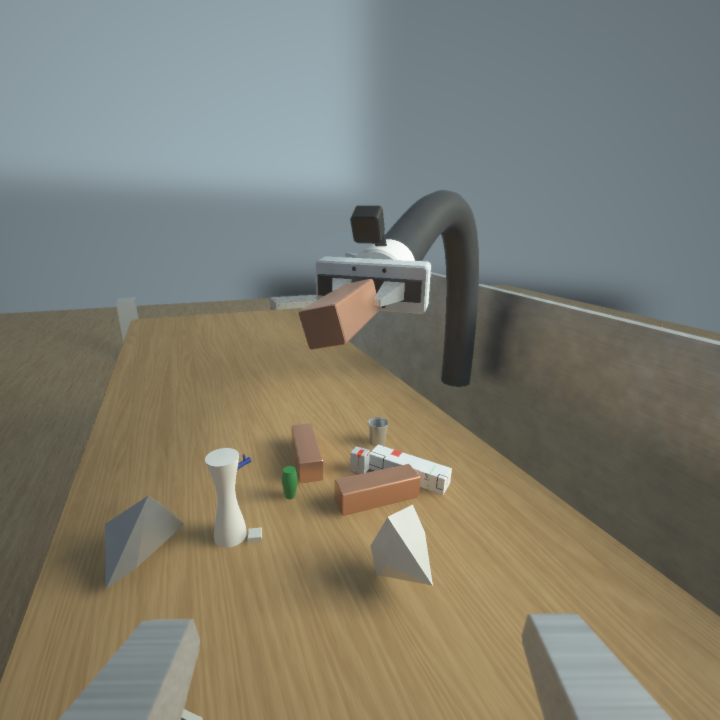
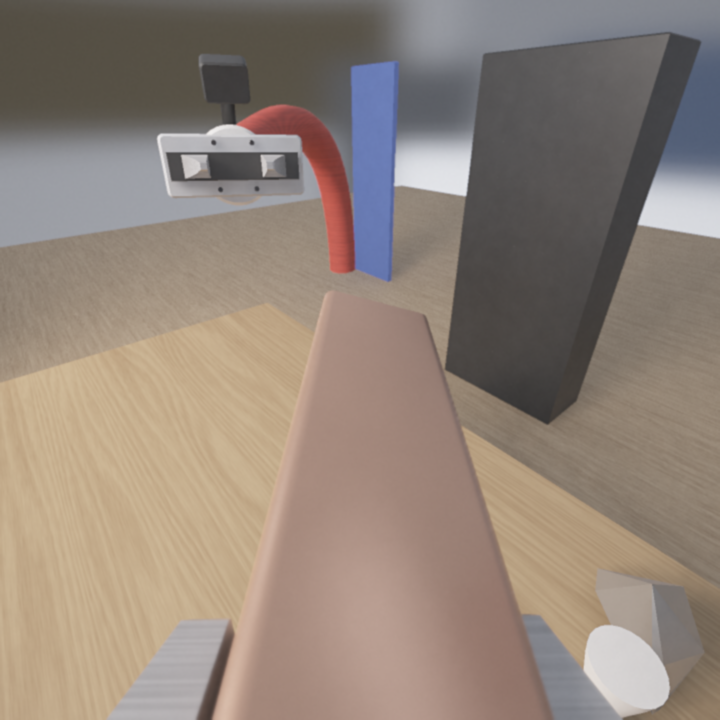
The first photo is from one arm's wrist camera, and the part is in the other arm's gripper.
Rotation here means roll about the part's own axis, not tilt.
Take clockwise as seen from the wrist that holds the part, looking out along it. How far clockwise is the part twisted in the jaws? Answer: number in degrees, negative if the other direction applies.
15

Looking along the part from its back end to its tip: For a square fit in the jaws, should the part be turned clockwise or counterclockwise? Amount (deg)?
15° counterclockwise

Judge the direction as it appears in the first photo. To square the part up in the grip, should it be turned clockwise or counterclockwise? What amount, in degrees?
15° clockwise
